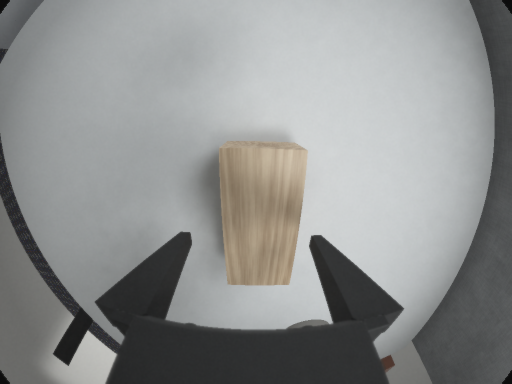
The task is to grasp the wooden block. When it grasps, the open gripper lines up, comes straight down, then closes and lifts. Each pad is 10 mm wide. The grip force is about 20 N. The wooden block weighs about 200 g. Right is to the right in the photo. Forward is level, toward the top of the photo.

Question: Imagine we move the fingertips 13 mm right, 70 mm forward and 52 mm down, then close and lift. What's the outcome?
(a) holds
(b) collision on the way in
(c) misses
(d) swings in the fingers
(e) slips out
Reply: c

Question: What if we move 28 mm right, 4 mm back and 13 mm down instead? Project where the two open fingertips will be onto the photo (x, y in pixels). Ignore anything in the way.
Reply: (234, 232) and (339, 232)

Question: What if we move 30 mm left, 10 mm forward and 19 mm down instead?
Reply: (160, 210) and (265, 215)

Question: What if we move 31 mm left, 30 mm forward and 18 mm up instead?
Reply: (127, 208) and (267, 214)
